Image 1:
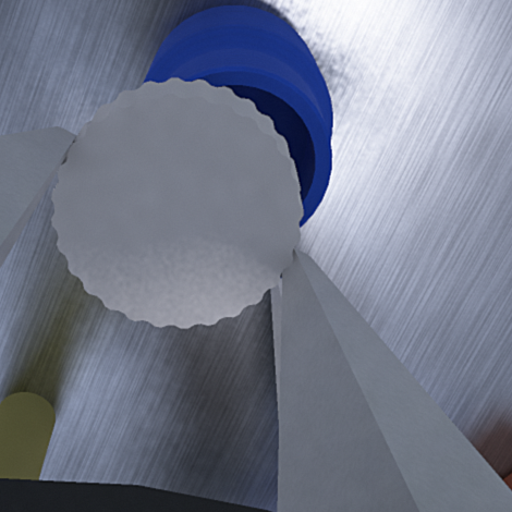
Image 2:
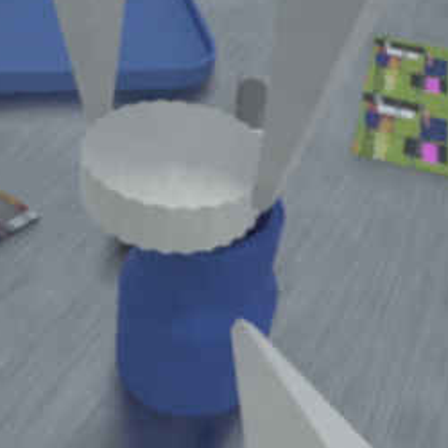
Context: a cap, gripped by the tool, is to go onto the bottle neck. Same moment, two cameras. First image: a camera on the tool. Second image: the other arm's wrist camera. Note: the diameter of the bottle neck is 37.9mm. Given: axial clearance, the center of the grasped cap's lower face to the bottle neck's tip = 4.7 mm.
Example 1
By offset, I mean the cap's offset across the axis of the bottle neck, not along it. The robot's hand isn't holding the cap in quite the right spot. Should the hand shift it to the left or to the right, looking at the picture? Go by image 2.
It should shift it to the right.
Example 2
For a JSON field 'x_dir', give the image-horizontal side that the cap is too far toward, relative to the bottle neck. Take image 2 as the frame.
left
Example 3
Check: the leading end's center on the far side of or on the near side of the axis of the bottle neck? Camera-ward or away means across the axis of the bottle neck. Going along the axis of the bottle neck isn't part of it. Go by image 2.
near side
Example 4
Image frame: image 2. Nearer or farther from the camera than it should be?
nearer
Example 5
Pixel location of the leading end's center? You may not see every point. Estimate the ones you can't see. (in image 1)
(181, 192)
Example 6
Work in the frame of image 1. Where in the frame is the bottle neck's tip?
(235, 163)
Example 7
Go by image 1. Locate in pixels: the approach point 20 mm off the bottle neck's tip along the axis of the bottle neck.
(236, 199)
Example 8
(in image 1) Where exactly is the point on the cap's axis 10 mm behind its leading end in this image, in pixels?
(178, 211)
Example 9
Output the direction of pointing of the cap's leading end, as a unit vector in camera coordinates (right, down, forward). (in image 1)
[-0.02, -0.33, 0.94]
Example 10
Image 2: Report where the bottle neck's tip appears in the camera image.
(211, 202)
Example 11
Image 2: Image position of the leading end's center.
(170, 192)
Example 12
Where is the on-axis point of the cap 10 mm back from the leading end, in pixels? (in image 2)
(174, 158)
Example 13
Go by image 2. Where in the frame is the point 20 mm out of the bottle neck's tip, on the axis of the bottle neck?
(221, 135)
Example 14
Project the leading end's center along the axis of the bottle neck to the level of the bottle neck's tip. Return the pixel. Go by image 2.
(169, 207)
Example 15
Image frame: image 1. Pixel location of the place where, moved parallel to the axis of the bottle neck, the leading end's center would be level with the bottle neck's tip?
(183, 184)
